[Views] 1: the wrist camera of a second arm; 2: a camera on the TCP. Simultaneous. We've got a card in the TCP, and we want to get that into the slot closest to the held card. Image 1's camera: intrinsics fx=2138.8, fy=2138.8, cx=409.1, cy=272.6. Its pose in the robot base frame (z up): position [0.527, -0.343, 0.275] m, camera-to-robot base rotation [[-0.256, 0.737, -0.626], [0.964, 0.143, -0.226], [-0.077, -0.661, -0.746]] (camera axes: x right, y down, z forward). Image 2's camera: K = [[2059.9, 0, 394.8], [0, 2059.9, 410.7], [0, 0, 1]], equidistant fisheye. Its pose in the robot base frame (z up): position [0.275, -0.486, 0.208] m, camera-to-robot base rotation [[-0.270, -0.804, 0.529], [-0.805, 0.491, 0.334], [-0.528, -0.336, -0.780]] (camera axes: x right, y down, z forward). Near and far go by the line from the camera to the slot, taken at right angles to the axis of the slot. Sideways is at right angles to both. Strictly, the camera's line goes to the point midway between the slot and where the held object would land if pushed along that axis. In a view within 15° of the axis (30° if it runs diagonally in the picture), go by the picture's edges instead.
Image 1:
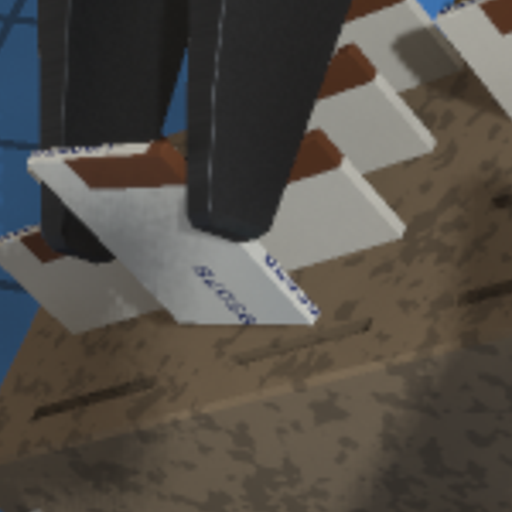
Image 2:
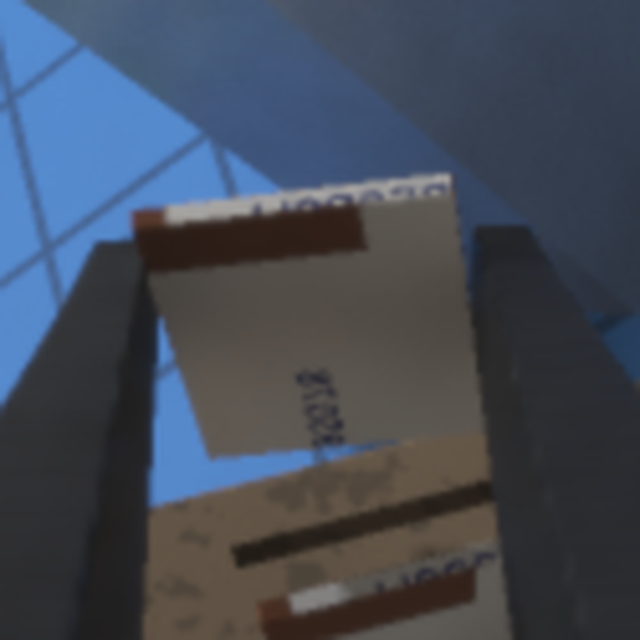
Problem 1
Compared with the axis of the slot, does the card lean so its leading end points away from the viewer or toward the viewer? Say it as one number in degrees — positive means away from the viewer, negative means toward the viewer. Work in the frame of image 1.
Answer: 4
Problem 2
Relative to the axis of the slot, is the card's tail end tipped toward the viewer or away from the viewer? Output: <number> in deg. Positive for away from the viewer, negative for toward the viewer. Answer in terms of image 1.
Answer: -4
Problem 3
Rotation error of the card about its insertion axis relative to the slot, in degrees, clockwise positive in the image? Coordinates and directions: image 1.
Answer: +13
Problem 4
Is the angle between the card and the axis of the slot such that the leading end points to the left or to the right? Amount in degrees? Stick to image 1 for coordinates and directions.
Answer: left, 1°
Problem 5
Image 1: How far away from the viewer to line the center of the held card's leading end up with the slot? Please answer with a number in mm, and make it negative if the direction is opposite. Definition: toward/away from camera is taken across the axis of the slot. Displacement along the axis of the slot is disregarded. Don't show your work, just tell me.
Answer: 2.6
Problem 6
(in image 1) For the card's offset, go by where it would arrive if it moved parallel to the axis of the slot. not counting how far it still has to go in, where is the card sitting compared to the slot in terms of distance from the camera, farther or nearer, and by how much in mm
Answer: nearer, 2.6 mm
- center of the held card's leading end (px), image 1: (248, 318)
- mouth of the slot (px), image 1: (298, 343)
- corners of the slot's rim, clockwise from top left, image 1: (232, 354), (373, 316), (368, 330), (226, 368)
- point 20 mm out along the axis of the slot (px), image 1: (203, 243)
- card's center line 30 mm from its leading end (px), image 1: (104, 162)
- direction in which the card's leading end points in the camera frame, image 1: [0.52, 0.62, 0.58]
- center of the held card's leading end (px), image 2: (346, 437)
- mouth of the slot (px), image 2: (365, 523)
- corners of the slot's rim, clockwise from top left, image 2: (230, 546), (492, 478), (500, 500), (236, 569)
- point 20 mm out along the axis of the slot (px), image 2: (354, 401)
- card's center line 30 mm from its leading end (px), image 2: (294, 217)
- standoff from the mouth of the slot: 9.2 mm
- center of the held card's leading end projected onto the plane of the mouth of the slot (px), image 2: (352, 491)
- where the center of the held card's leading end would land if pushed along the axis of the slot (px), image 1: (292, 363)
